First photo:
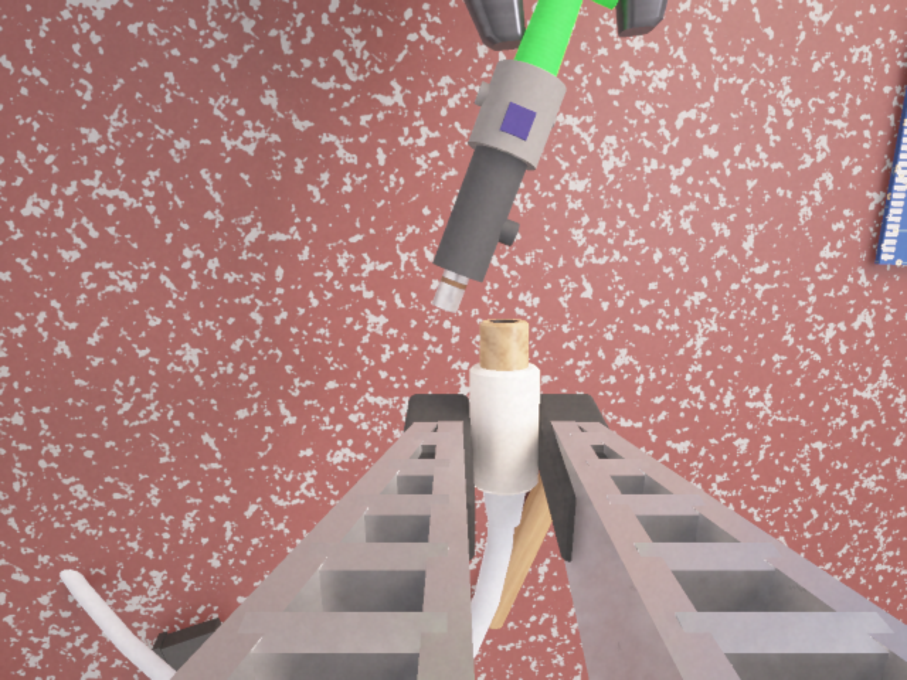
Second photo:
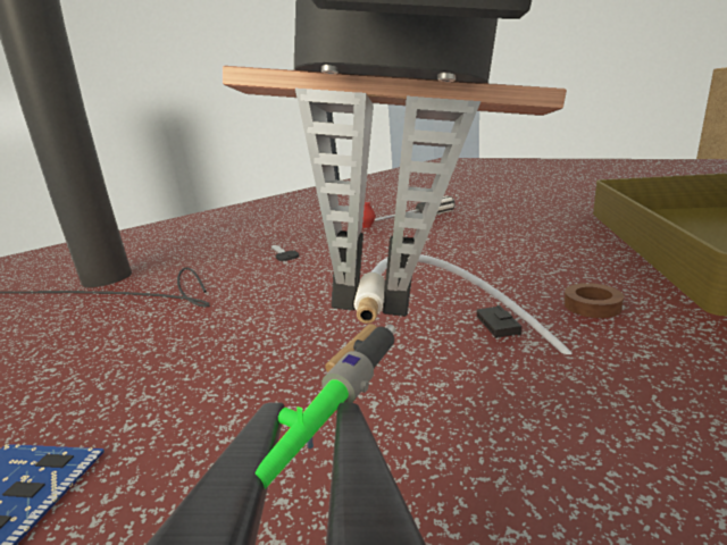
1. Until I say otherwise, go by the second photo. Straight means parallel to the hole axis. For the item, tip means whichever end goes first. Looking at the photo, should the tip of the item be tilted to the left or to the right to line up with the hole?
To the left.
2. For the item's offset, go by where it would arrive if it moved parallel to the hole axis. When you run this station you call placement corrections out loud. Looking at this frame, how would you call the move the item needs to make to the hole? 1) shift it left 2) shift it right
1
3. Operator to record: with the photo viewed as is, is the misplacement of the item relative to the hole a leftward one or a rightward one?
Rightward
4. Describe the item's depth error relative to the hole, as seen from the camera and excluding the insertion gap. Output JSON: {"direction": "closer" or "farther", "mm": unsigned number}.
{"direction": "farther", "mm": 3.0}
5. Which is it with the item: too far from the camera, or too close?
Too far from the camera, 3.0 mm.
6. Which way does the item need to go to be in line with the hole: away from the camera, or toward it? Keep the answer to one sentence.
It needs to go toward the camera.
